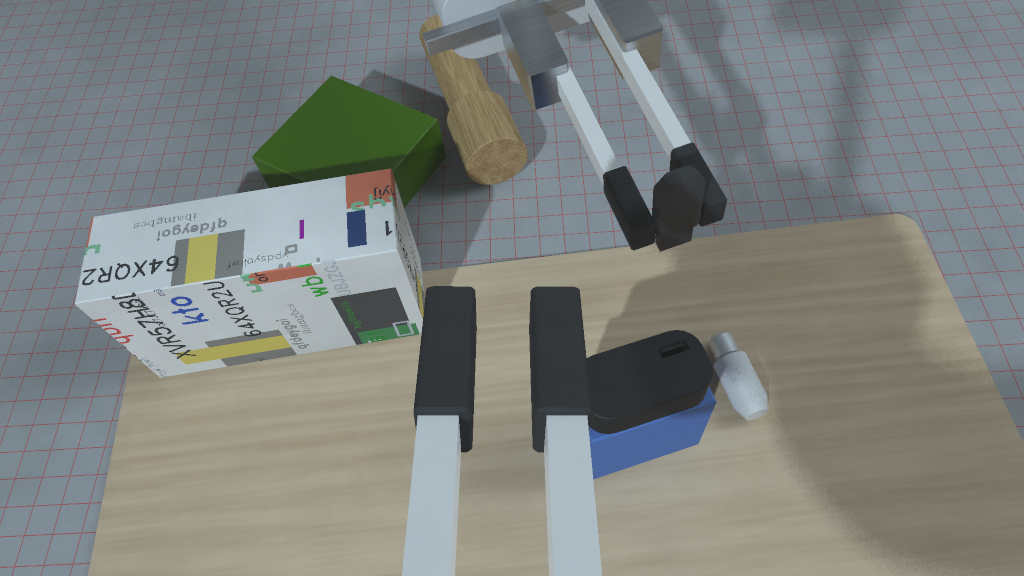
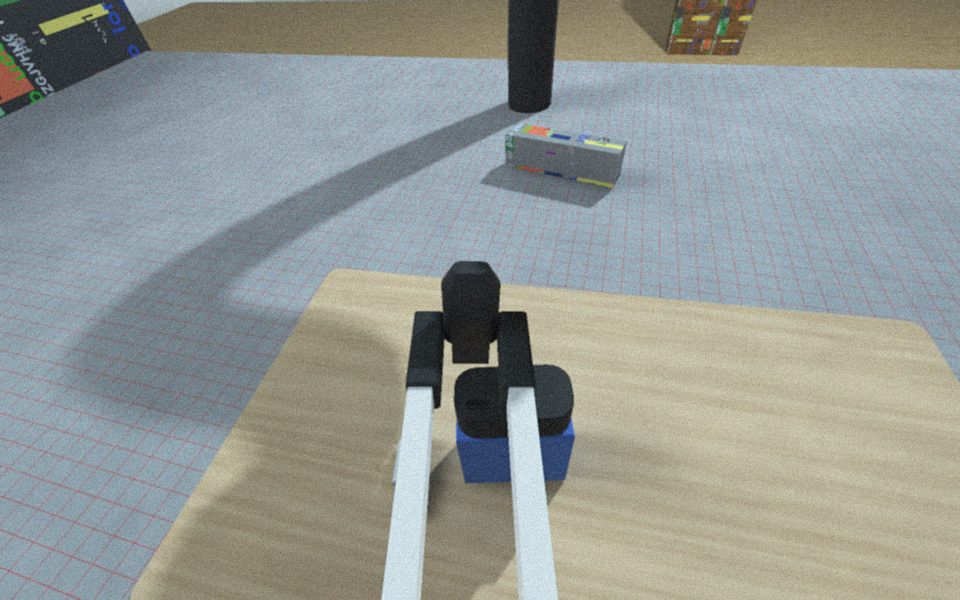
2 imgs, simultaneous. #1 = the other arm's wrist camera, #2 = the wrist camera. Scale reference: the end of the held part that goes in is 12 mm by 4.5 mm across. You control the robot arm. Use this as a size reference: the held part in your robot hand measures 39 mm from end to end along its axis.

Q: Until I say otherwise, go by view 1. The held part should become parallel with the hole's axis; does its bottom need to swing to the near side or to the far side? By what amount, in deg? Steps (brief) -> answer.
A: If it were straight, the held part would be seen about 36° from end-on
It's seen about 32° from end-on
Its top leans 36 - 32 = 4° to the near side, so its bottom points to the far side
So: 4° to the near side
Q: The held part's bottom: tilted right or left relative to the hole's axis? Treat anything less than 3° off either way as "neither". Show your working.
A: Bottom at (673, 241)
30 mm back along its center line: (678, 192)
If it were straight, that would be at (684, 188)
The difference has a component of 4.2 px left
At about 3.18 px/mm, that's 4.2 / 3.18 = 1.3 mm
Its top leans asin(1.3 / 30) = 2° that way, so its bottom points right
So: neither
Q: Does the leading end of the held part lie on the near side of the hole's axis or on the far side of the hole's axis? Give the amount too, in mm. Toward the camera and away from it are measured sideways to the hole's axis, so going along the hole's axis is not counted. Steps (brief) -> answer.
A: View 1: bottom at (673, 241), hole at (673, 348)
View 2: bottom at (470, 359), hole at (479, 404)
Let g be the gap along the axis, d the offset away from view 1's camera, and s the offset to the right in view 1
s ≈ -9.1 mm
In view 1 it looks 36.7 mm out along the axis: 0.46 g + 0.89 d + 0.03 s = 36.7
In view 2 it looks 14.8 mm out along the axis: 0.5 g - 0.66 d + 0.56 s = 14.8
Solving: g = 56.3 mm, d = 12.5 mm
So: 12.5 mm to the far side
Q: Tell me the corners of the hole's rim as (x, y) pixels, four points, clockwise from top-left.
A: (657, 348), (685, 339), (690, 349), (662, 358)
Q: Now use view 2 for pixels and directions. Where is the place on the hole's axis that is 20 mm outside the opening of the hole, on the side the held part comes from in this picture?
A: (476, 379)
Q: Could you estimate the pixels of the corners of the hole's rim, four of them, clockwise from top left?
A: (465, 399), (492, 398), (493, 408), (465, 409)
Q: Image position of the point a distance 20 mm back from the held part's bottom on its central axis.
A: (470, 317)
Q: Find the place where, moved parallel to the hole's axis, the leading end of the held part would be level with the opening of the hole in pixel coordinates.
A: (480, 436)
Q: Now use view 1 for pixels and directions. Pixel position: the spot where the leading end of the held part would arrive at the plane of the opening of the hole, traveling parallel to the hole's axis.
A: (657, 317)
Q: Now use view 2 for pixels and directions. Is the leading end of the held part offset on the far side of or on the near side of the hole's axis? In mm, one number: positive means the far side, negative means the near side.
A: -15.4
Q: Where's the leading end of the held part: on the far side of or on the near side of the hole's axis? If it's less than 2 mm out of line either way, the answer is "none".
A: Near side
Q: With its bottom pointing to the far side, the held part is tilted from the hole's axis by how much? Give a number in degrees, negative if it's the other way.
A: -1
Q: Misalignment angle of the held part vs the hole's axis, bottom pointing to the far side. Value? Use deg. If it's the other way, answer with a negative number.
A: -1
